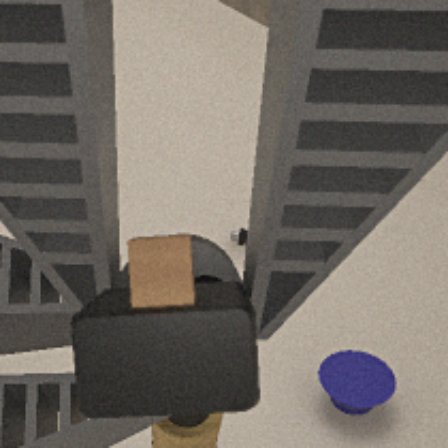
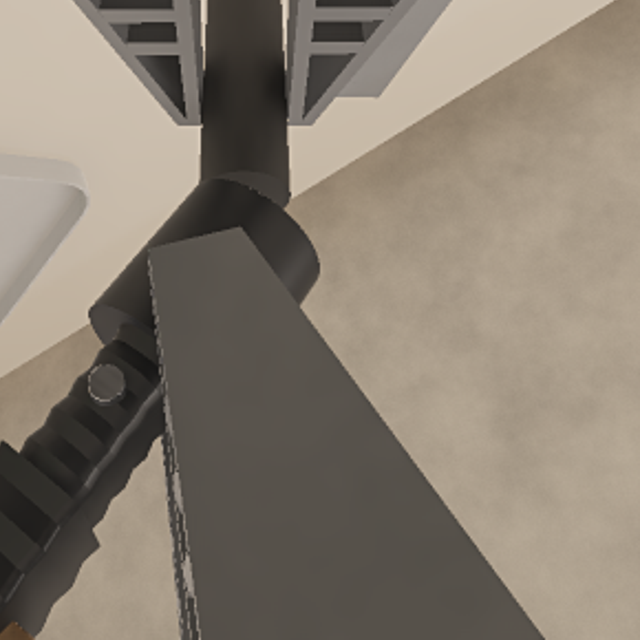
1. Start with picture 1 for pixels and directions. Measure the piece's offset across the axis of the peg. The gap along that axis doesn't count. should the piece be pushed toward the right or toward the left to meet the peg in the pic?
toward the right
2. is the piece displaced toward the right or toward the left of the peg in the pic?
toward the left
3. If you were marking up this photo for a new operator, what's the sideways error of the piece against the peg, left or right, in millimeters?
Left, 2.3 mm
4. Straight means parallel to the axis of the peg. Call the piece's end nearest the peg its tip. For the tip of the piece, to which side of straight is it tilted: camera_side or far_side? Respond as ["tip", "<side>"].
["tip", "far_side"]
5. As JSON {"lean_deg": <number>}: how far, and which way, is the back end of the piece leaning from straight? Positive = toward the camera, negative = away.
{"lean_deg": 34}
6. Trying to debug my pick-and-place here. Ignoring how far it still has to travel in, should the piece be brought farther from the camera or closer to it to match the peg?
Closer
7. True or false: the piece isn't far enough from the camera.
False
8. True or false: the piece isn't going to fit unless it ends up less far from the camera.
True
